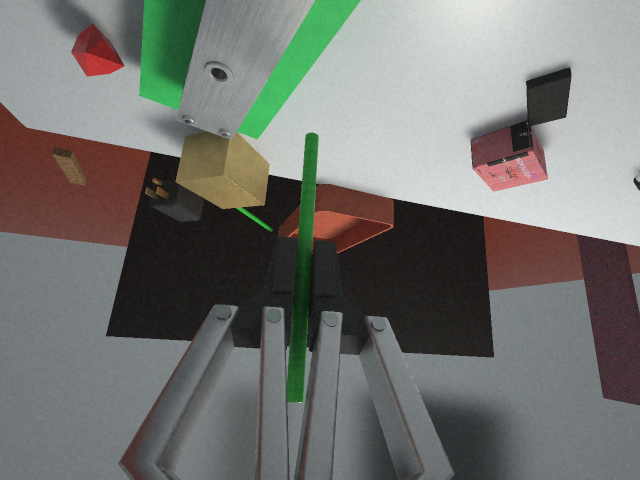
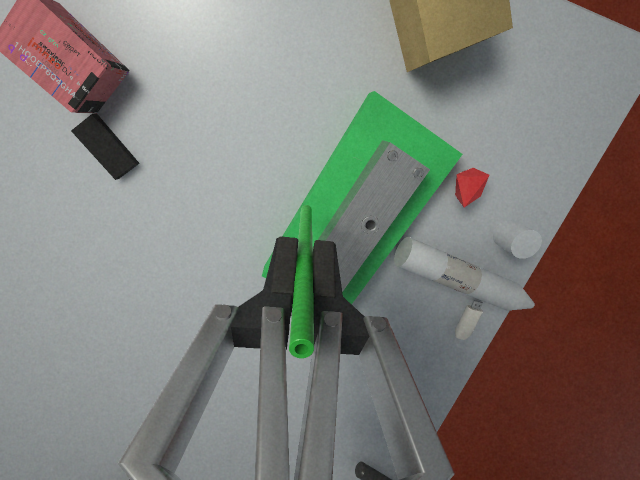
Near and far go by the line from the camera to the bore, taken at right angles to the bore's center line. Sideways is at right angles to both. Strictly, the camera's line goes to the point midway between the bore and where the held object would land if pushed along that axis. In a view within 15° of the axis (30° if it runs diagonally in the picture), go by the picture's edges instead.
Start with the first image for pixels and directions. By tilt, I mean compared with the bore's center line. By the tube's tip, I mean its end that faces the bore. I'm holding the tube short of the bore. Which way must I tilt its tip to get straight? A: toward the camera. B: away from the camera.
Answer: A
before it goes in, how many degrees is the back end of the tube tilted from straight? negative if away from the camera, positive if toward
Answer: +3°
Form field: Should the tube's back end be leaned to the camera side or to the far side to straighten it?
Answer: The back end should be leaned 3° to the far side.
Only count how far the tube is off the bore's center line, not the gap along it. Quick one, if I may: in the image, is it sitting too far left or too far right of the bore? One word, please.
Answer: right
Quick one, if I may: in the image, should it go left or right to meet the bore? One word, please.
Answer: left
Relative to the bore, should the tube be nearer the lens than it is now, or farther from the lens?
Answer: Nearer
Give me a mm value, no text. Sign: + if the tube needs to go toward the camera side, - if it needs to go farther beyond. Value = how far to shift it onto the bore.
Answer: 4
